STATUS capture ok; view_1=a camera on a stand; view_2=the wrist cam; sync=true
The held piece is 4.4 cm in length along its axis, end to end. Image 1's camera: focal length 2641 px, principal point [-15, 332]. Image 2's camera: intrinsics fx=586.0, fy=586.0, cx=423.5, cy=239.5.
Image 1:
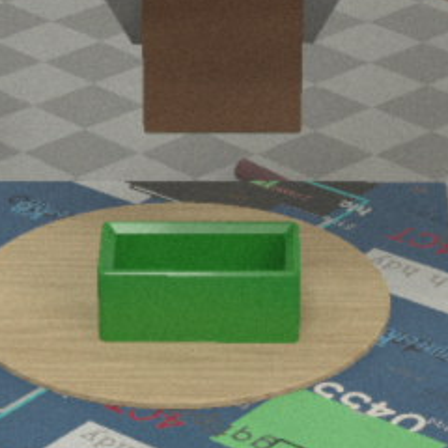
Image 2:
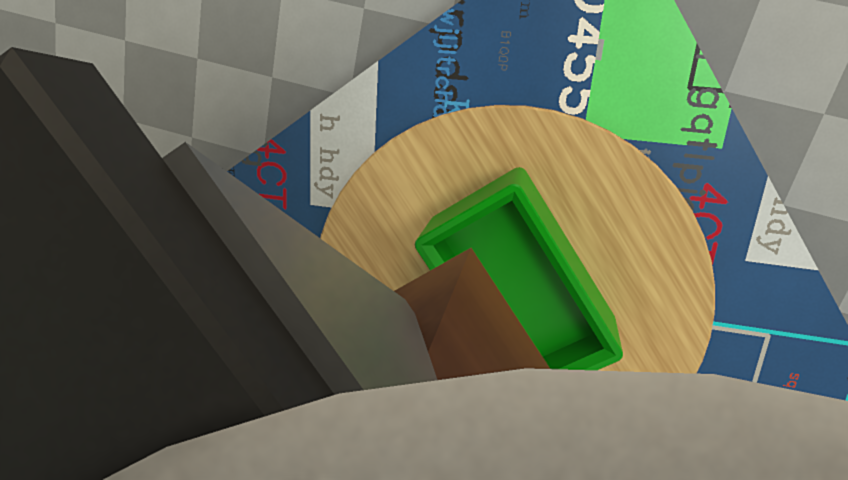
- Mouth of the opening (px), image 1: [199, 246]
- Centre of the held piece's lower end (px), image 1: [222, 120]
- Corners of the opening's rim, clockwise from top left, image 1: [116, 226], [285, 227], [285, 267], [112, 266]
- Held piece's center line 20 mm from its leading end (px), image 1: [222, 47]
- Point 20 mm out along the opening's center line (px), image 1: [199, 177]
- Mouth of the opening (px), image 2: [517, 300]
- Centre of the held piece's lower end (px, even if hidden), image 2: [487, 353]
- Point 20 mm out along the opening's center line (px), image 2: [512, 337]
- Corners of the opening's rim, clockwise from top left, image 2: [431, 248], [511, 202], [604, 352], [523, 388]
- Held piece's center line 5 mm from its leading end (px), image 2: [484, 366]
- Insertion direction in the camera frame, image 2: [0.21, -0.31, 0.93]
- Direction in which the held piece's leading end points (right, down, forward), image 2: [0.21, -0.31, 0.93]
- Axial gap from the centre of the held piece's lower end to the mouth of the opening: 35.9 mm
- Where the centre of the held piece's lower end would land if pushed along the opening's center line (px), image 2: [502, 282]
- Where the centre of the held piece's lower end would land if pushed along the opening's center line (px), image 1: [222, 245]
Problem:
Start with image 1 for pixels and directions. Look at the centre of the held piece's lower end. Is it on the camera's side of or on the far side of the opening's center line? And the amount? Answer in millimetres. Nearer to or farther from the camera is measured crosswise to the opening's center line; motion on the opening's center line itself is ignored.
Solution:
0.7 mm to the far side
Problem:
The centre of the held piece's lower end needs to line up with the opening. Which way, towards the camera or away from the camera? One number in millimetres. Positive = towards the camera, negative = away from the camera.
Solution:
0.7
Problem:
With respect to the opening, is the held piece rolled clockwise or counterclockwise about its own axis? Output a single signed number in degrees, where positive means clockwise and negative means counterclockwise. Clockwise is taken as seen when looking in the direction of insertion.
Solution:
-0.3
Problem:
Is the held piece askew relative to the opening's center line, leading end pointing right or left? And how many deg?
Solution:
0.0°
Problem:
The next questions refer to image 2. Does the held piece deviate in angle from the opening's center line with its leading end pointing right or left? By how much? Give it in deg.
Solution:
0.0°
